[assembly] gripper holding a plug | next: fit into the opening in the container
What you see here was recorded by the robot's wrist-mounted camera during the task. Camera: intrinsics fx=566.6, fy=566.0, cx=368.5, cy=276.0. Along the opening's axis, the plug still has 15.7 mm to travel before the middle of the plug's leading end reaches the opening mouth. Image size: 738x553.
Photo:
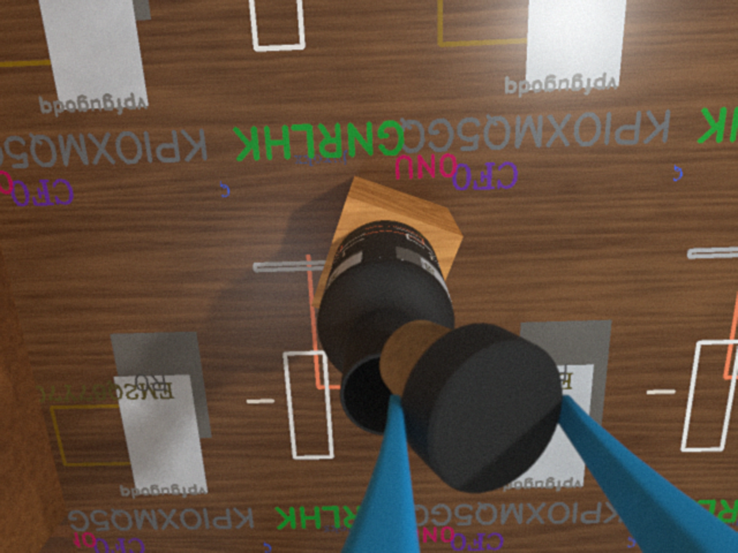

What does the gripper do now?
Swing the plug's rear end 26.8 degrees to the left, pivoting on its leading end. Move the plug 10.0 mm to the left and 21.6 mm away from the viewer. Then push it straight in.
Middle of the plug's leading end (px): (415, 357)
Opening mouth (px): (386, 395)
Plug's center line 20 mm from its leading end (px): (451, 384)
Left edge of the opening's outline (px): (343, 397)
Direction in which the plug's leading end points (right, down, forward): [-0.43, -0.24, 0.87]
